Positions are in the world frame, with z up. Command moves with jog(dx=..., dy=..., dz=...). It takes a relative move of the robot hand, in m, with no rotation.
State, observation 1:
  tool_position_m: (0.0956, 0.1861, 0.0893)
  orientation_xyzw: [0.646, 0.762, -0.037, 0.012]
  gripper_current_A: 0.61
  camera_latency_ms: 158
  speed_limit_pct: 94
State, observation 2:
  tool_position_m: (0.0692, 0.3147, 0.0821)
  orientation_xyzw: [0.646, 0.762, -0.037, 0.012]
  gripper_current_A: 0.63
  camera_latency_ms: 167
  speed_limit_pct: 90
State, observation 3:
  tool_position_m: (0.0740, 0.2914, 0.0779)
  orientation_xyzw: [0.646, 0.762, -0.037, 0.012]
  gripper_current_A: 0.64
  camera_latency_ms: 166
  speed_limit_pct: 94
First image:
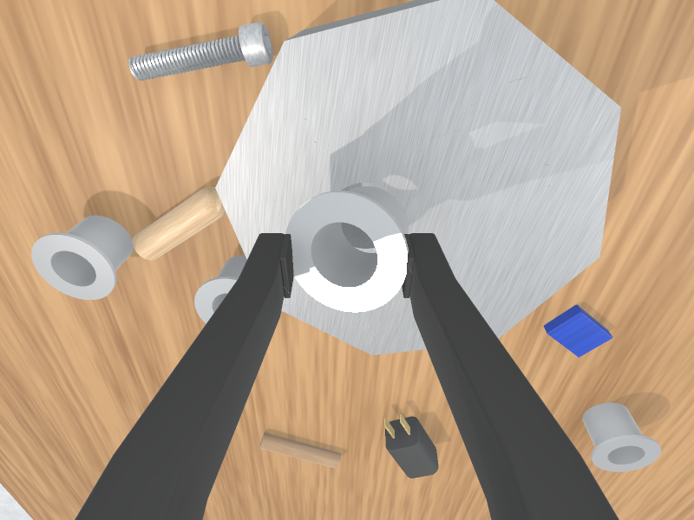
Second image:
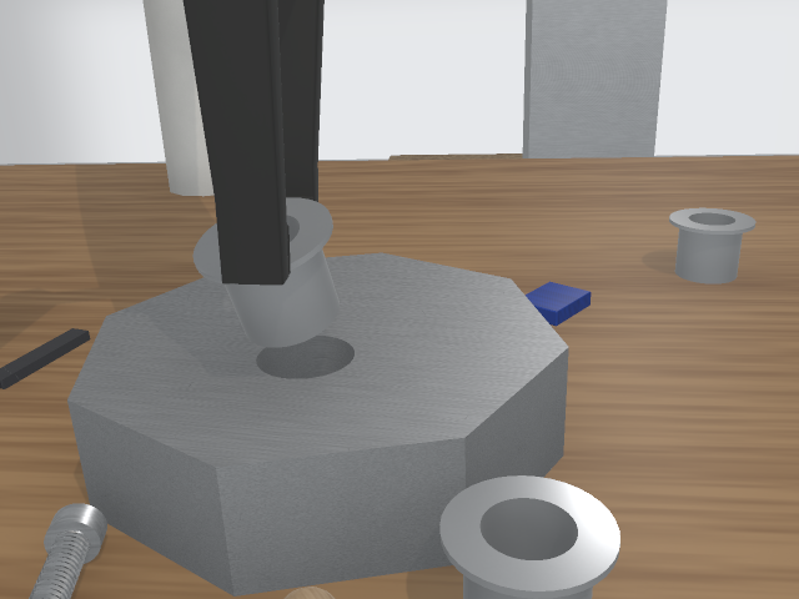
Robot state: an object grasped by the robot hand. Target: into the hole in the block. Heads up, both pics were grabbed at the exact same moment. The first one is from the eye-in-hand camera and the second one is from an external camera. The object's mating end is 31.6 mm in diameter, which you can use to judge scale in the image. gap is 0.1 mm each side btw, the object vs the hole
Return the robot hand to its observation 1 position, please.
jog(dx=0.0216, dy=-0.1053, dz=0.0114)
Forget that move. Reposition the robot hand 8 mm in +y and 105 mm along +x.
jog(dx=0.1050, dy=0.0080, dz=0.0000)
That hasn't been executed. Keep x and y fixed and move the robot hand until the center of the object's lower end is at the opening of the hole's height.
jog(dx=0.0000, dy=0.0000, dz=-0.0137)
